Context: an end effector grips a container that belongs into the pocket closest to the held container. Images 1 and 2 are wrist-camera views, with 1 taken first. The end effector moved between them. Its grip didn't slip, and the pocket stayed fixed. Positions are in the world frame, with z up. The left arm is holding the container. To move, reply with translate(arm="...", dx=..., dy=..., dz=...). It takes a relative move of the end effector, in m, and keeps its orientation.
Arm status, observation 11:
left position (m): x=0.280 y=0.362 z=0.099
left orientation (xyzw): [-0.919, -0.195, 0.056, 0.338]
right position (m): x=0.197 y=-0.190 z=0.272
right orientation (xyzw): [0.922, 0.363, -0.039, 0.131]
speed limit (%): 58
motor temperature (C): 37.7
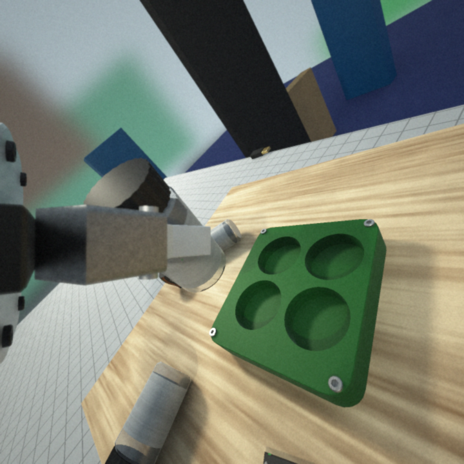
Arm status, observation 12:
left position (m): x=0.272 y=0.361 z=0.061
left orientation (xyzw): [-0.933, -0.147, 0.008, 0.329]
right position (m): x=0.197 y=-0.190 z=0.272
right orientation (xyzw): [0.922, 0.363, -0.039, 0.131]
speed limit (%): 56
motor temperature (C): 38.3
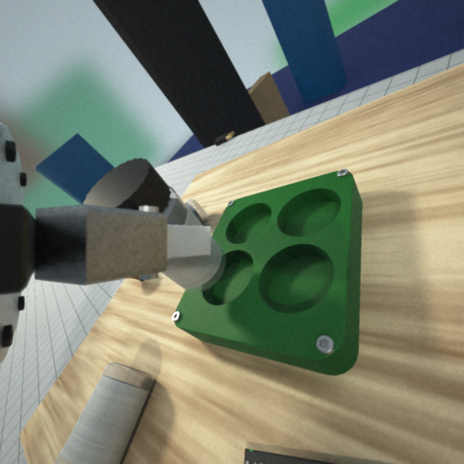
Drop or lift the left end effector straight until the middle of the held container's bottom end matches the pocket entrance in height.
translate(arm="left", dx=0.000, dy=0.000, dz=-0.016)
